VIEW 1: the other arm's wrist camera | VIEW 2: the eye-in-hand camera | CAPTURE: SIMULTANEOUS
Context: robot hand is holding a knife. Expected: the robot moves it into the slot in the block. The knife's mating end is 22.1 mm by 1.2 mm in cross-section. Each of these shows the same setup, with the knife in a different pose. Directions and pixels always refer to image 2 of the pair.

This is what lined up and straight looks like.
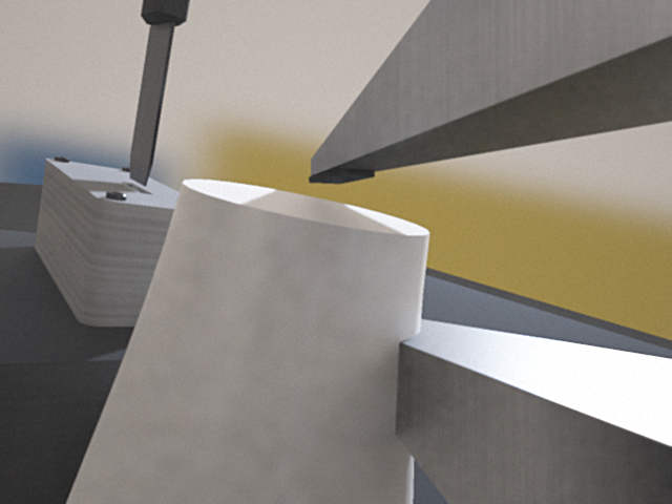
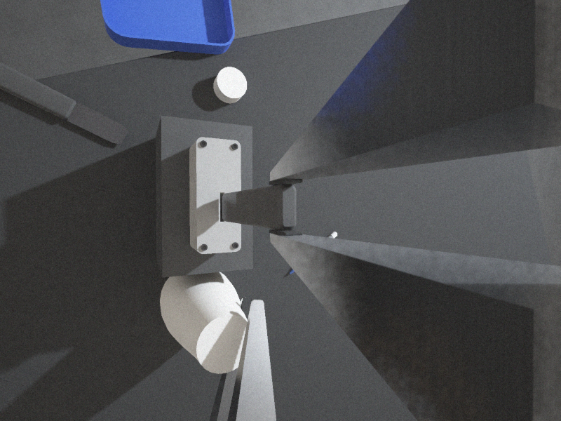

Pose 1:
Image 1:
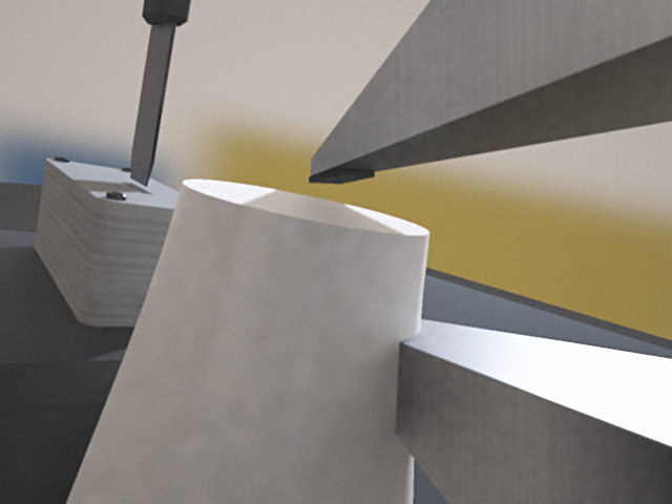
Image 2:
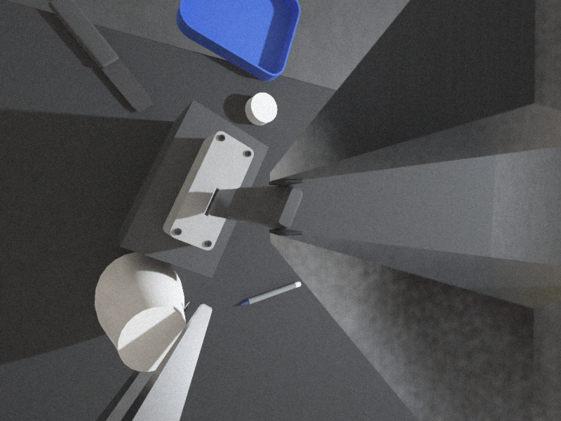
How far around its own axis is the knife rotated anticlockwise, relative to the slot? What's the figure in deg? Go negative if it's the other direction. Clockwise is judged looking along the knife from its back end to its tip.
0

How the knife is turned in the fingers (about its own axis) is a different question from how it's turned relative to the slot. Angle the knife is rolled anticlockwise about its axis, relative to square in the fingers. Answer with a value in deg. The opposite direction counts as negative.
-25

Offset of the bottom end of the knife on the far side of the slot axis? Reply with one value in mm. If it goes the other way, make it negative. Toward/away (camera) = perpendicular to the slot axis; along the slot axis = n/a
0
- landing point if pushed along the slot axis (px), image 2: [212, 202]

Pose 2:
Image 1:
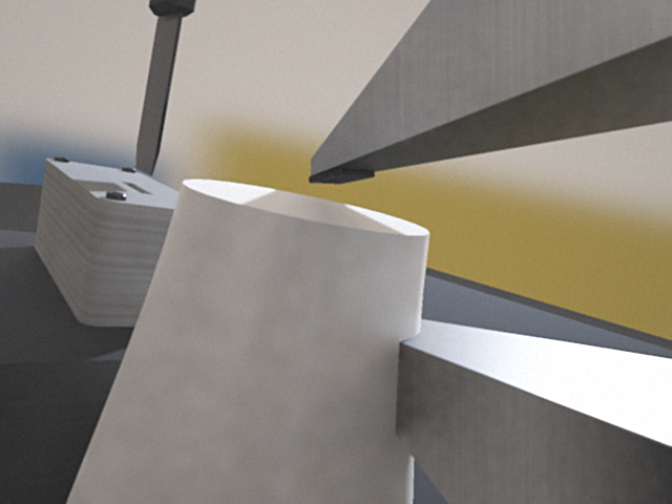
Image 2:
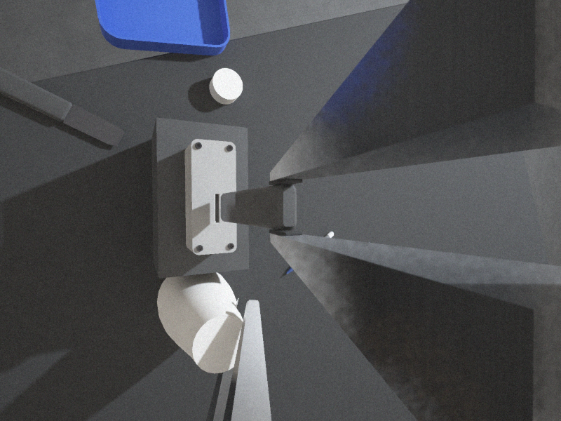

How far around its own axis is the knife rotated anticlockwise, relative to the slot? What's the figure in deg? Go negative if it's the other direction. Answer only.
0

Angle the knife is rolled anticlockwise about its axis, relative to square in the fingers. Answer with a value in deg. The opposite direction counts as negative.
0

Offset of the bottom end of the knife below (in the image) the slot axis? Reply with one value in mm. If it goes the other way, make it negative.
-1
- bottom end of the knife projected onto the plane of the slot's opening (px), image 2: [219, 207]

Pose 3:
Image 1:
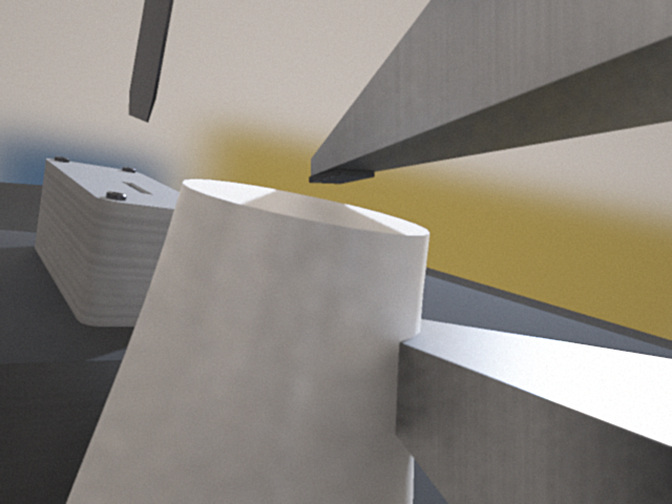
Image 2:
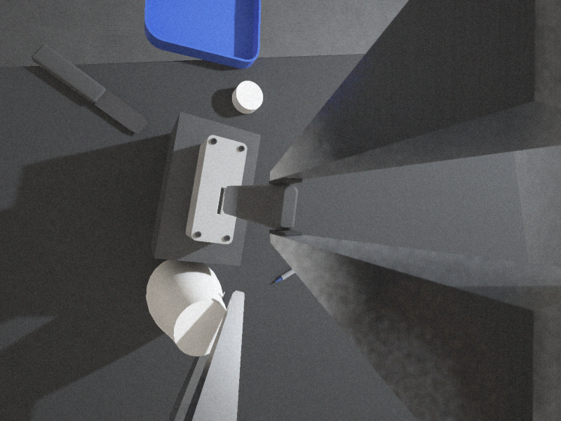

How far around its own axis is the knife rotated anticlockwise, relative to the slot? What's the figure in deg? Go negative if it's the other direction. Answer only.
4

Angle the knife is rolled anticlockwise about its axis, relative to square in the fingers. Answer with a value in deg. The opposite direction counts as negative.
-6

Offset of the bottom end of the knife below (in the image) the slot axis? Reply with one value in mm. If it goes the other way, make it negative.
-1
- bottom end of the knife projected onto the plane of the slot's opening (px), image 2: [217, 200]

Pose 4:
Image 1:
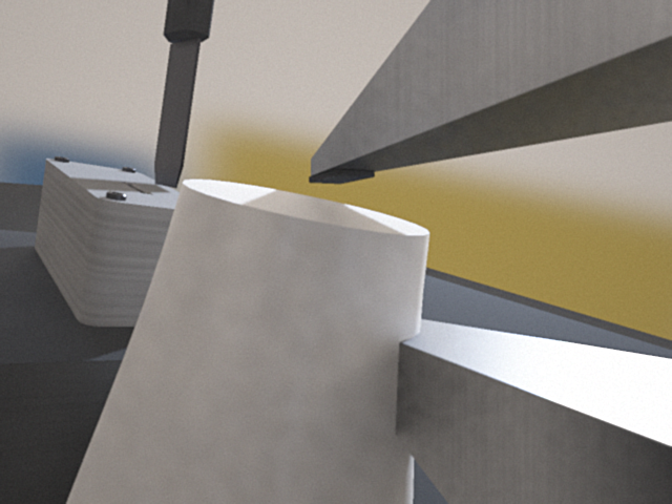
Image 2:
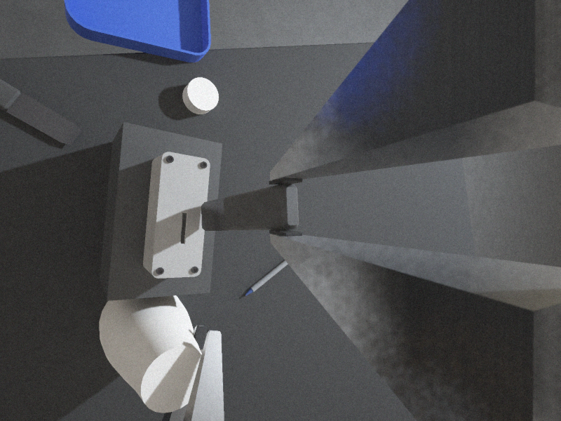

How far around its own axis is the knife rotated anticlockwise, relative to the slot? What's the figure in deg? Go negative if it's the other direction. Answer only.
5

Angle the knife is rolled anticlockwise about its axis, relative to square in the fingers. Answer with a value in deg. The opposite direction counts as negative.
0

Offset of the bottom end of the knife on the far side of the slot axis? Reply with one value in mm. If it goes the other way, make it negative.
12
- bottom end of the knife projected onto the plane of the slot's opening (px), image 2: [201, 216]

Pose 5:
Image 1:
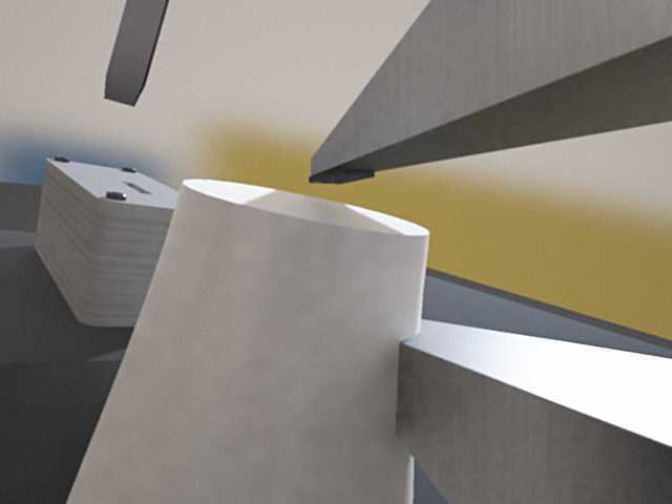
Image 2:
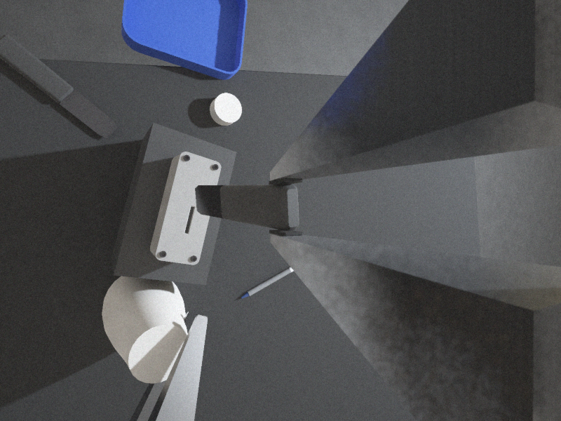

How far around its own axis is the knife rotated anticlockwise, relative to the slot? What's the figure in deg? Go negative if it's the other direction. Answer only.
19

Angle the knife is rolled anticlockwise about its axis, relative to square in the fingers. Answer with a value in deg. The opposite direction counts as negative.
6

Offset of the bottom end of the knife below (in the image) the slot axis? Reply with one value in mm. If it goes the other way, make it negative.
-18
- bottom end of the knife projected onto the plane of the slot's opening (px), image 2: [188, 199]
